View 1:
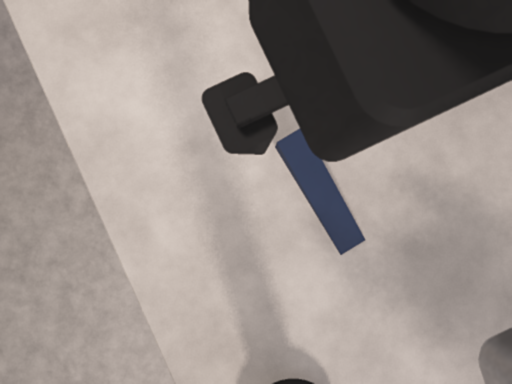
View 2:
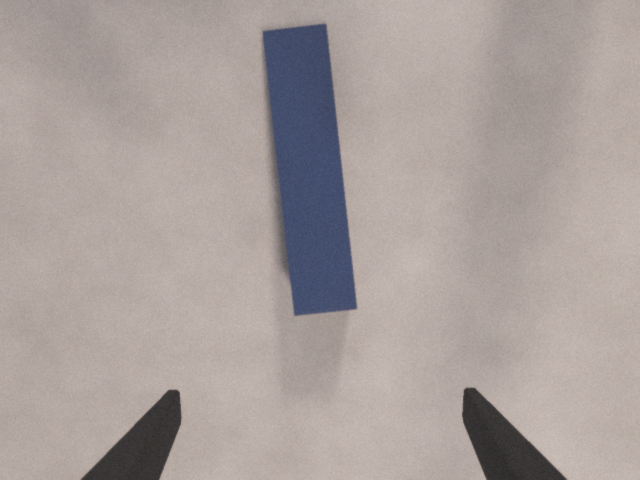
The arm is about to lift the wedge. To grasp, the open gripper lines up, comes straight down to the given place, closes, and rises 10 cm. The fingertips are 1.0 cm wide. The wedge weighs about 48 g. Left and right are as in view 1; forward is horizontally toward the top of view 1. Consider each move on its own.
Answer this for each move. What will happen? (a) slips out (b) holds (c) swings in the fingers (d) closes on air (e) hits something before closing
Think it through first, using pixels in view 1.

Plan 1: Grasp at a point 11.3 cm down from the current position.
Open fingertips: (259, 165) and (332, 131)
Their height above the table: 1.1 cm
Way in: clear.
The fingers overlap it by 1.7 cm from their tips.
Width at the pads: 2.8 cm
Once gripped, the pads press on it about 5° from head-on.
Weight: about 48 g
Center of mass: (312, 178), 3.1 cm horizontally from the middle of where it's gripped
The pads can hold that.
Answer: b

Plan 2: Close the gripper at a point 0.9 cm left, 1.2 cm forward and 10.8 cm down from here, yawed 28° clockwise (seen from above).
Open fingertips: (246, 133) and (327, 136)
Their height above the table: 1.7 cm
Way in: clear.
The fingers overlap it by 1.2 cm from their tips.
They meet a corner or a slope.
That's too steep for friction to hold.
Answer: a

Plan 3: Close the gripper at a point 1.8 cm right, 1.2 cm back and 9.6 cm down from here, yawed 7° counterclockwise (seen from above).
Open fingertips: (283, 182) and (354, 137)
Their height above the table: 2.8 cm
Way in: clear.
Between the pads: nothing. They close 0.5 cm short of it.
Answer: d

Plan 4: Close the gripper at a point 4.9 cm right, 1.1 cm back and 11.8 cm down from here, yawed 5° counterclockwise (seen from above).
Open fingertips: (313, 181) and (382, 141)
Their height above the table: 0.7 cm
Way in: a finger hits the wedge at (312, 177).
Answer: e

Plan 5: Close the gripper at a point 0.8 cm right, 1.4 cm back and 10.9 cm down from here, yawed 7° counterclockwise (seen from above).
Open fingertips: (270, 185) and (339, 141)
Their height above the table: 1.5 cm
Way in: clear.
The fingers overlap it by 0.9 cm from their tips.
Width at the pads: 2.7 cm
Once gripped, the pads press on it head-on.
Weight: about 48 g
Center of mass: (312, 178), 1.5 cm horizontally from the middle of where it's gripped
The pads can hold that.
Answer: b

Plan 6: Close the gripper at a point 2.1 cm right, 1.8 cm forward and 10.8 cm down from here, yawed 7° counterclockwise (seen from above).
Open fingertips: (285, 149) and (354, 107)
Their height above the table: 1.7 cm
Way in: a finger hits the wedge at (283, 144).
Answer: e

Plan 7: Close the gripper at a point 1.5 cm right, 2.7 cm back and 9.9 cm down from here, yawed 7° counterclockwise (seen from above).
Open fingertips: (279, 199) and (350, 154)
Their height above the table: 2.5 cm
Way in: clear.
Between the pads: nothing. They close 0.4 cm short of it.
Answer: d

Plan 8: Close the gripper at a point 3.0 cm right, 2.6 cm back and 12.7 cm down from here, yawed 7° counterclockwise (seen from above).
Open fingertips: (293, 198) and (358, 157)
Their height above the table: -0.3 cm
Way in: a finger hits the table at (295, 202).
Answer: e
